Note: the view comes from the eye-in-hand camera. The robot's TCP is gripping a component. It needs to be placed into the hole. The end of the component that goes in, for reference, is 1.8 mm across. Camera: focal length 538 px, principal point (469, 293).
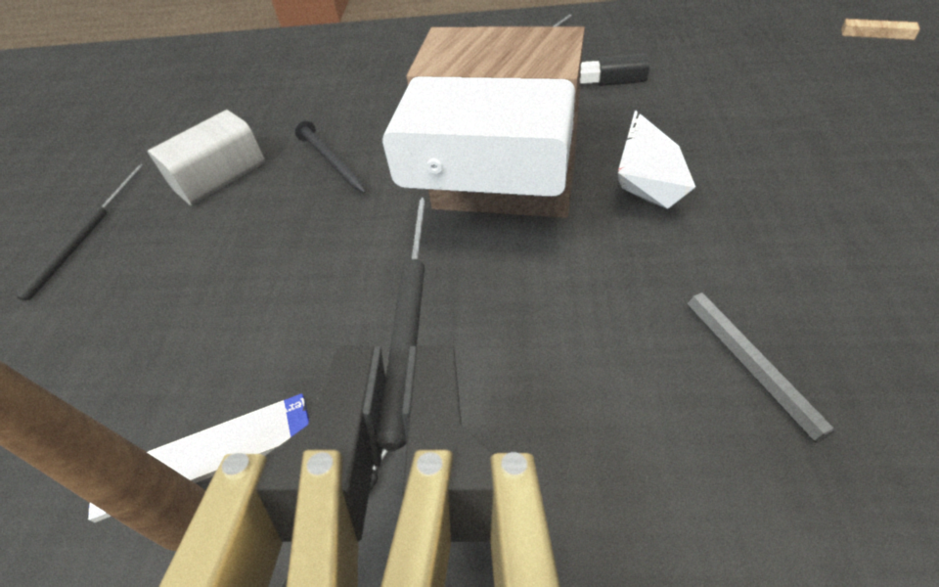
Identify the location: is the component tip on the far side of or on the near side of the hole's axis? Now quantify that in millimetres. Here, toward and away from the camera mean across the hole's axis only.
0 mm
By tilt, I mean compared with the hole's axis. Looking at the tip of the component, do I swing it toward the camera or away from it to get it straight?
Toward
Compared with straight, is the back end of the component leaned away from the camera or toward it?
Toward the camera
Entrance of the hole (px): (434, 167)
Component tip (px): (422, 197)
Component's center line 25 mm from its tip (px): (417, 237)
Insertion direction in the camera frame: [0.20, -0.77, 0.61]
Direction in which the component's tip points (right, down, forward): [0.00, -0.65, 0.76]
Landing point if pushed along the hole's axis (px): (434, 167)
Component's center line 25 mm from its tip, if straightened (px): (403, 247)
